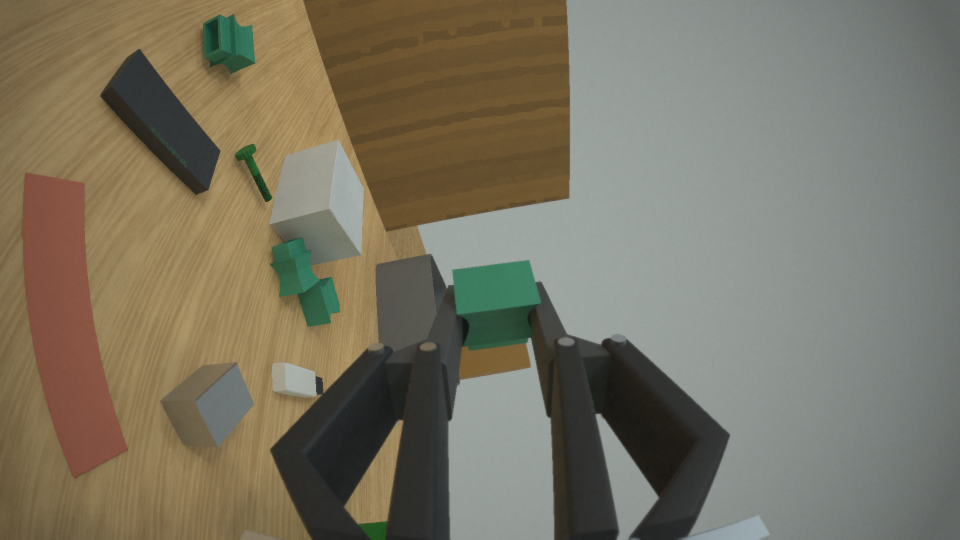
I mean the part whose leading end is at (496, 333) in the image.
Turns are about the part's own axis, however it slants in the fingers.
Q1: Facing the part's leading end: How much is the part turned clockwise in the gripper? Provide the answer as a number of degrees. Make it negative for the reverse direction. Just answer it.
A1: 7
